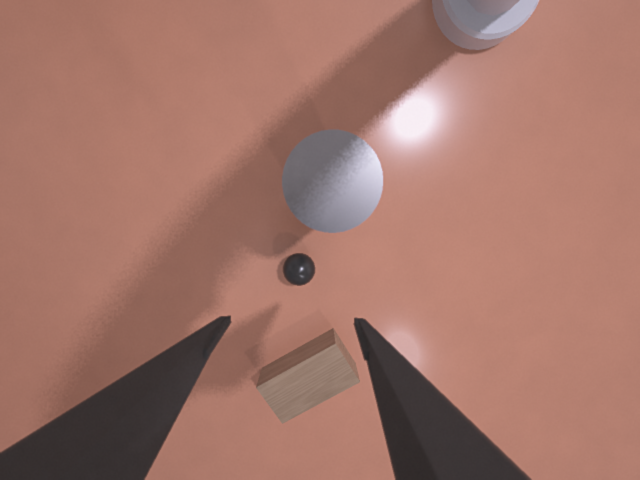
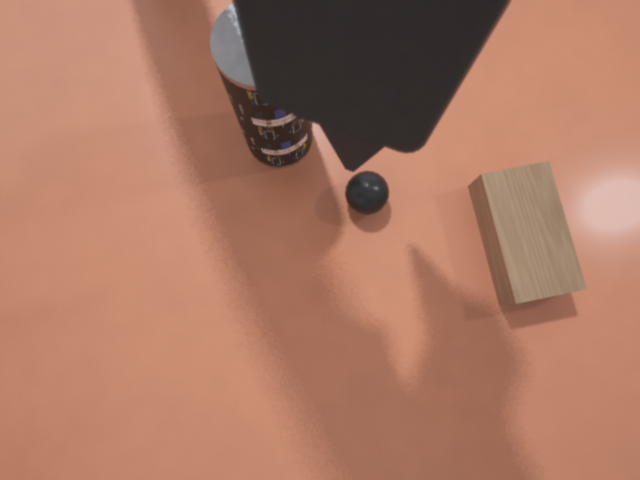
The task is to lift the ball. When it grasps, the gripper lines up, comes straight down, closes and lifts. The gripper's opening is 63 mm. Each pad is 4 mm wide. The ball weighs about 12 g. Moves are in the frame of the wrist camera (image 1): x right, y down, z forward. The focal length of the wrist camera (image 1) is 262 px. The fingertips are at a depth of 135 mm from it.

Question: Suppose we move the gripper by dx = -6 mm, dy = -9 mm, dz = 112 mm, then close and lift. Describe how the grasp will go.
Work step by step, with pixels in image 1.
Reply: Open fingertips: (265, 273) and (331, 275)
Their height above the table: 35 mm
Way in: clear.
Between the pads: nothing. They close 2 mm short of it.
Answer: The fingers miss it, and close on air.
